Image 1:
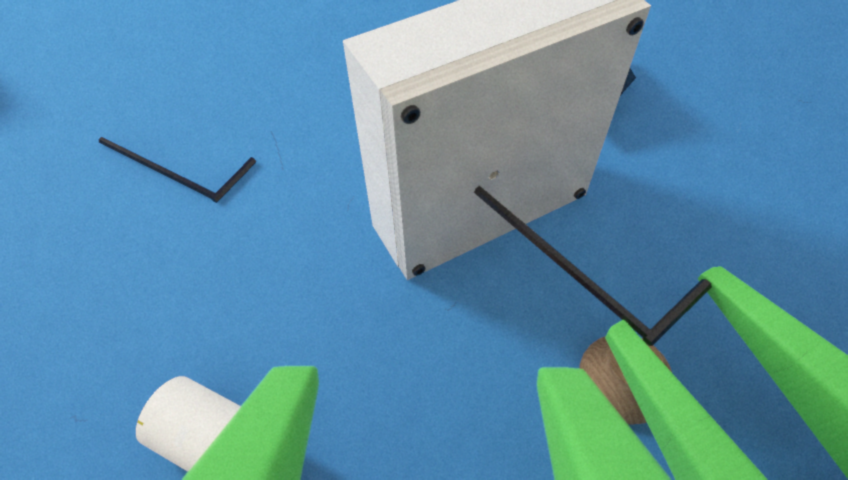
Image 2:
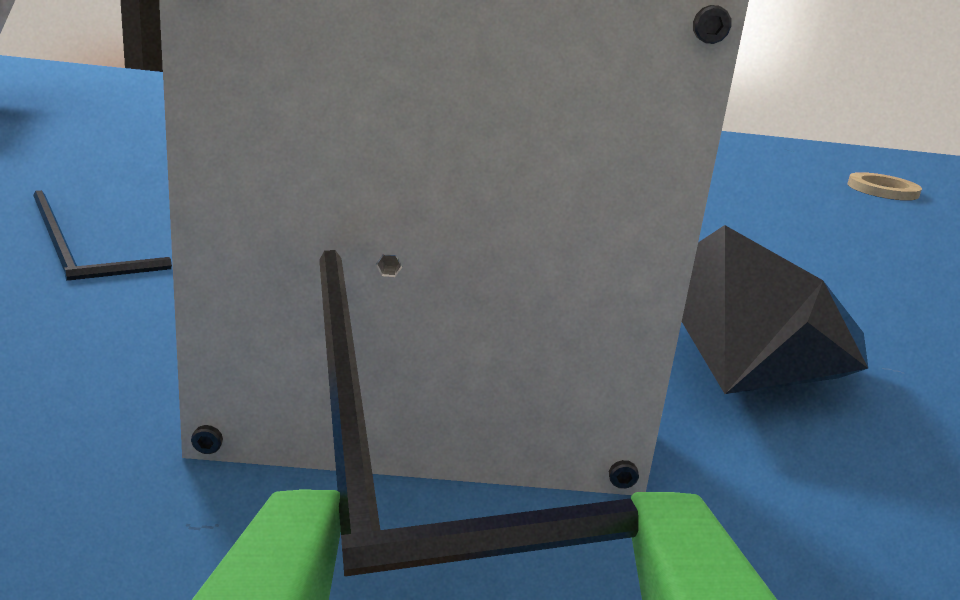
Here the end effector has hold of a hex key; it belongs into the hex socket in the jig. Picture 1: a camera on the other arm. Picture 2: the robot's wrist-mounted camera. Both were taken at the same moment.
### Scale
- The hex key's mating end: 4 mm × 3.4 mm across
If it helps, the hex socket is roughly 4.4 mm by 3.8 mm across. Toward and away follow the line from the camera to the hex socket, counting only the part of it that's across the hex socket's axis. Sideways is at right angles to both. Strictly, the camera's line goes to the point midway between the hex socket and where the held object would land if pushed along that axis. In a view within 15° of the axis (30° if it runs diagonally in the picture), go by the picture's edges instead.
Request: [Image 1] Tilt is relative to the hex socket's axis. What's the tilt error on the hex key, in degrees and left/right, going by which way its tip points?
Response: 10° left

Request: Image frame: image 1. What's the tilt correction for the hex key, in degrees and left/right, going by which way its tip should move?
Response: 10° right

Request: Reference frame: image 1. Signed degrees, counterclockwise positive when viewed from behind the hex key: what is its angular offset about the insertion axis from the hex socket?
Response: +5

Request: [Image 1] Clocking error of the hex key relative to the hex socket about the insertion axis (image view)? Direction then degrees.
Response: CCW 5 deg

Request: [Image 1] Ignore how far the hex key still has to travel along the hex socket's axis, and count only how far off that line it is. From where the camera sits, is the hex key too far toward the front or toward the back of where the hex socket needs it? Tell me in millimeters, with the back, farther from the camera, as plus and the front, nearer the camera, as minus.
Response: -6.4 mm

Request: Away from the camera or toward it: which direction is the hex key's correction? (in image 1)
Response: Away from the camera.

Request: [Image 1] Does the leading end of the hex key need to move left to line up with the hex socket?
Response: no

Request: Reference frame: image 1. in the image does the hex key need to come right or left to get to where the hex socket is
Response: right
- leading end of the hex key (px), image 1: x=477, y=189
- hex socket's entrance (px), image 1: x=494, y=175
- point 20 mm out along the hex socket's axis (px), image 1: x=523, y=211
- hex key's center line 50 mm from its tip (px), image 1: x=578, y=275
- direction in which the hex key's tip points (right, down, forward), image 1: [-0.64, -0.62, 0.44]
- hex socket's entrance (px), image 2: x=389, y=265
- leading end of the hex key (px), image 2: x=330, y=258
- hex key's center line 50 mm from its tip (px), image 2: x=345, y=398
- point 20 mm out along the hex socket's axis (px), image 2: x=376, y=309
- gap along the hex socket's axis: 4.0 mm
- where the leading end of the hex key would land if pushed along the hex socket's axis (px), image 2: x=333, y=251
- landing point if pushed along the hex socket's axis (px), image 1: x=471, y=182
